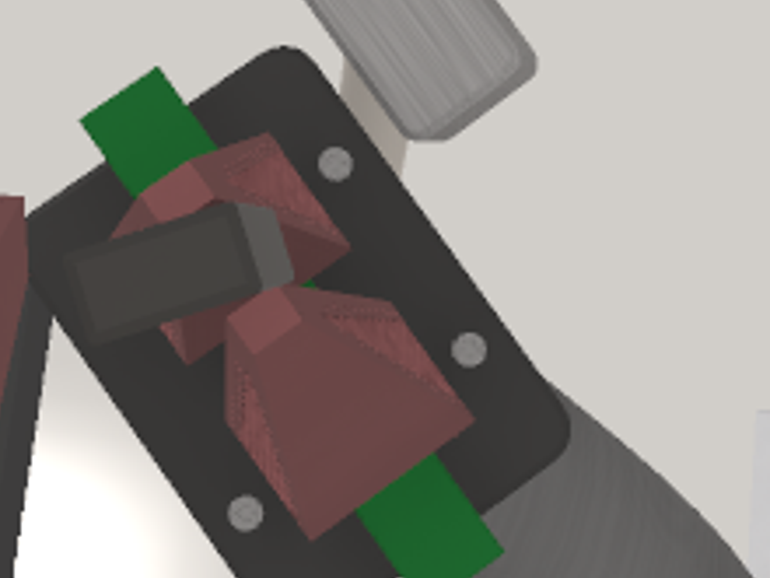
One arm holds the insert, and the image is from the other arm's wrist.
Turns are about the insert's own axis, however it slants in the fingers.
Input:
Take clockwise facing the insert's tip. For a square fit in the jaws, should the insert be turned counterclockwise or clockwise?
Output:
Counterclockwise
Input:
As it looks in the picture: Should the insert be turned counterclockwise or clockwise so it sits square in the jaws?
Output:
Counterclockwise
